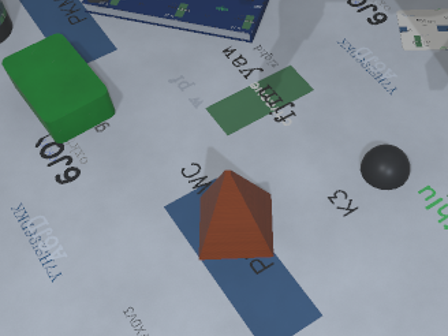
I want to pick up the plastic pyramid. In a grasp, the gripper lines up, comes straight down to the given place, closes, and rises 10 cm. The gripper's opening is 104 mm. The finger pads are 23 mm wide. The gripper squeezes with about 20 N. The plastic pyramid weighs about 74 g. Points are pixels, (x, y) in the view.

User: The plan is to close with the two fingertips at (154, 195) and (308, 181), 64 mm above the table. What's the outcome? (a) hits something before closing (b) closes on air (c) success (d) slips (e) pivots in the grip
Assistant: c
